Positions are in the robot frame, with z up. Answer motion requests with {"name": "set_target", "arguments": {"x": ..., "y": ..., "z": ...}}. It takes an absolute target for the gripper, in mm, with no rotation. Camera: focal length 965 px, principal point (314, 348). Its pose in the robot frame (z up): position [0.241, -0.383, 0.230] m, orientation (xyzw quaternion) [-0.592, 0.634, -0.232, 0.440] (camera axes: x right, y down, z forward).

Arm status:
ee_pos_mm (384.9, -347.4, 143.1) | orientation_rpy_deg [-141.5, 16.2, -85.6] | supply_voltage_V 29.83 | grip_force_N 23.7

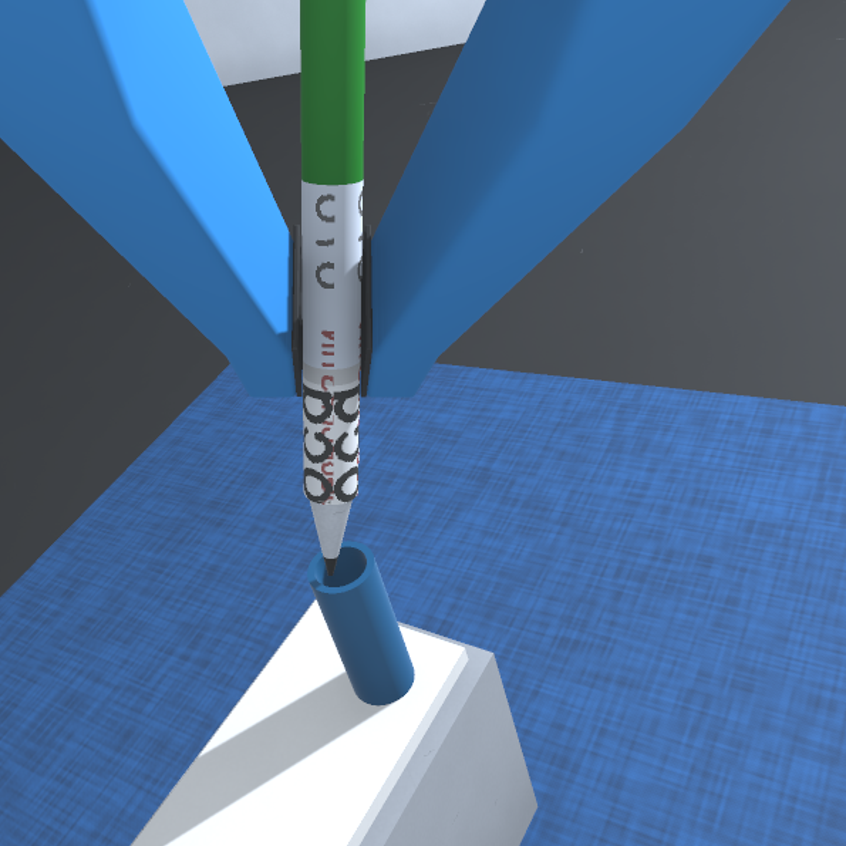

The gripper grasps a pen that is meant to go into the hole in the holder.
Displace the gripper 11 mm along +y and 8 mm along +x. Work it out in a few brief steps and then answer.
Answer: Now at (384.9, -347.4, 143.1)
Move by (8.0, 11.0, 0.0)
x: 384.9 + 8.0 = 392.9
y: -347.4 + 11.0 = -336.4
z: 143.1 + 0.0 = 143.1
Final answer: {"name": "set_target", "arguments": {"x": 392.9, "y": -336.4, "z": 143.1}}
